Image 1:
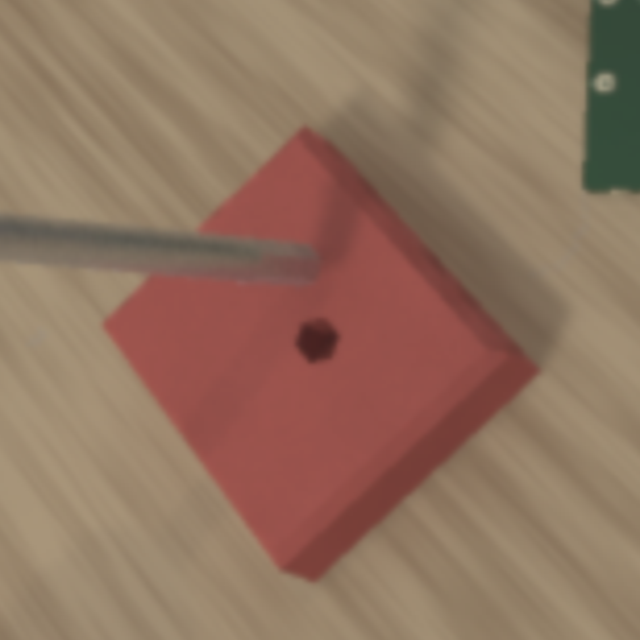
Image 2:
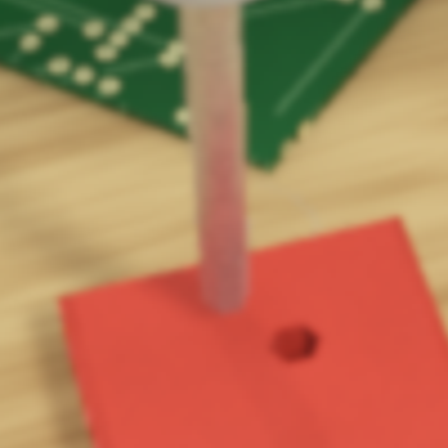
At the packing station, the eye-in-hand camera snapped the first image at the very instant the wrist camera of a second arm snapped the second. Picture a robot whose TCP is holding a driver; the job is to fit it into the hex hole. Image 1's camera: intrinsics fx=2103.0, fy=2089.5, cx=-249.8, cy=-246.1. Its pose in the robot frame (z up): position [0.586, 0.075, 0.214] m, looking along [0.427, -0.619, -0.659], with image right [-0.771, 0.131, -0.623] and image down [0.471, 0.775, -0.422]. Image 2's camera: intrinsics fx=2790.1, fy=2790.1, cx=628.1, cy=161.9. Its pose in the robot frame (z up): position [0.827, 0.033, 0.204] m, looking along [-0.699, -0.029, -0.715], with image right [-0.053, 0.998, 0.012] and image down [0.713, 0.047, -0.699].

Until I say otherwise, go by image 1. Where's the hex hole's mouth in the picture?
(317, 340)

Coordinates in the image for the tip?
(306, 265)

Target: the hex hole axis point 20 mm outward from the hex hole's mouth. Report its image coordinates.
(225, 291)

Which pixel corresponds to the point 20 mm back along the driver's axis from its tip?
(177, 253)

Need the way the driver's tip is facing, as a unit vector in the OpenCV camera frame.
[0.79, 0.20, 0.59]

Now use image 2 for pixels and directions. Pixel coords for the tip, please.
(225, 295)

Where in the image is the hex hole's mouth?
(294, 343)

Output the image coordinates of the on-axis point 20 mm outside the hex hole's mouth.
(277, 192)

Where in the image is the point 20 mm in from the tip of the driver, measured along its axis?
(220, 192)

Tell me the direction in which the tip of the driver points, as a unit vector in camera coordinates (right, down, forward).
[-0.10, 0.48, 0.87]

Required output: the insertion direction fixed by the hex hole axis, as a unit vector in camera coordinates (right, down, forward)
[-0.01, 0.70, 0.71]

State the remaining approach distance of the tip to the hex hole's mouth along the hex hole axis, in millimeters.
3.3 mm

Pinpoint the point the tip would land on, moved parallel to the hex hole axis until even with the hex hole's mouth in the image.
(229, 319)

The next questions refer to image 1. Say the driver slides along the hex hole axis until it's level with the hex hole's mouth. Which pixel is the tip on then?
(320, 273)

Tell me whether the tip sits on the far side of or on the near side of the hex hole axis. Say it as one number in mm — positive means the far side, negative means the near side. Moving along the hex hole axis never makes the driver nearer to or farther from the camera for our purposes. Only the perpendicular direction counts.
3.1

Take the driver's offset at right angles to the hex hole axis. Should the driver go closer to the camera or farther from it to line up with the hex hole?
Closer

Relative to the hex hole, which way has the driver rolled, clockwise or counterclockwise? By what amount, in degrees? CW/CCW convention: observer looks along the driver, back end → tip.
0.8 deg clockwise

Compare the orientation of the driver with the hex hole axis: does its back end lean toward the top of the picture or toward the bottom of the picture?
Down

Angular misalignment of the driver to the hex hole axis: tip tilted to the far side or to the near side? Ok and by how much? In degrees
5.9 deg to the near side
